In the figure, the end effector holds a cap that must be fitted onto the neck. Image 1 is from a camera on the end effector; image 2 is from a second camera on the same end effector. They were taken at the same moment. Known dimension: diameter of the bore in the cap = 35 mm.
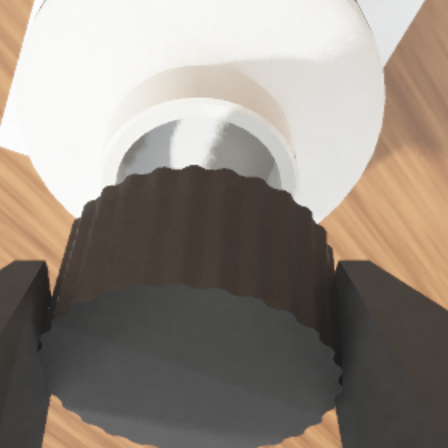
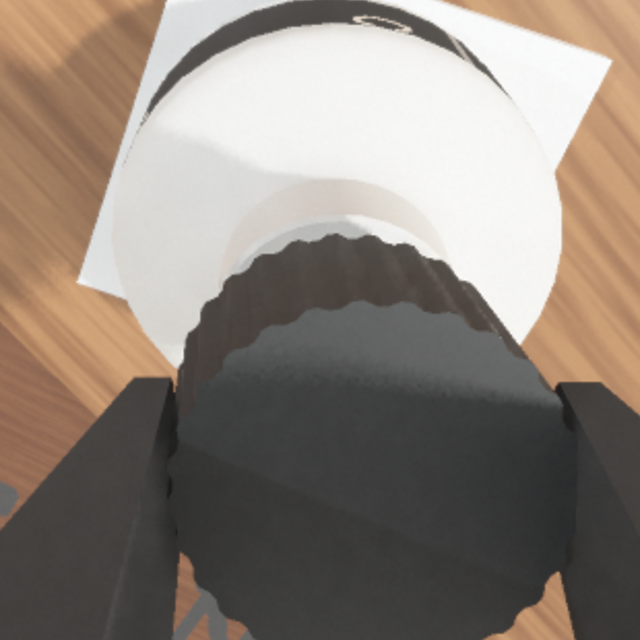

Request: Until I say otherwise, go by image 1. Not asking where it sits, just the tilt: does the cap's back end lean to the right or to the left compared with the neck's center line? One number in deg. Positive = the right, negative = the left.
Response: -4
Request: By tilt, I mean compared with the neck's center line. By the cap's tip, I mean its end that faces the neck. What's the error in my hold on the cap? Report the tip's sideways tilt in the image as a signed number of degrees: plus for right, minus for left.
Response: 4°
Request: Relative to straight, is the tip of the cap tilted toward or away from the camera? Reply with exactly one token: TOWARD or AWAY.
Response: TOWARD
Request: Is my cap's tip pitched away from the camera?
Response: No.
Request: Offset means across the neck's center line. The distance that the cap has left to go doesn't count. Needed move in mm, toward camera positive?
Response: 2 mm
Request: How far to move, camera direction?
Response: 2 mm toward the camera.
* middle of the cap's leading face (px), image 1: (199, 265)
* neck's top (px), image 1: (198, 191)
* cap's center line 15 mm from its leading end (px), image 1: (190, 348)
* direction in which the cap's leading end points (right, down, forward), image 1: [0.09, -0.71, 0.70]
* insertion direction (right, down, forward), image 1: [0.02, -0.60, 0.80]
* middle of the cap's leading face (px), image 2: (344, 394)
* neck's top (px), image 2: (338, 329)
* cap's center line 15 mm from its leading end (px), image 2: (363, 464)
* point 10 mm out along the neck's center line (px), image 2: (343, 372)
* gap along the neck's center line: 17 mm
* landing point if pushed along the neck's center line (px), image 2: (335, 316)
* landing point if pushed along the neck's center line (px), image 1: (200, 201)
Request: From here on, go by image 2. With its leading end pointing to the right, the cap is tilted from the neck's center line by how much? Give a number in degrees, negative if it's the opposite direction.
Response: -5
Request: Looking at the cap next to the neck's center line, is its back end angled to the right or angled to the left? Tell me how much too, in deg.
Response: 5° right
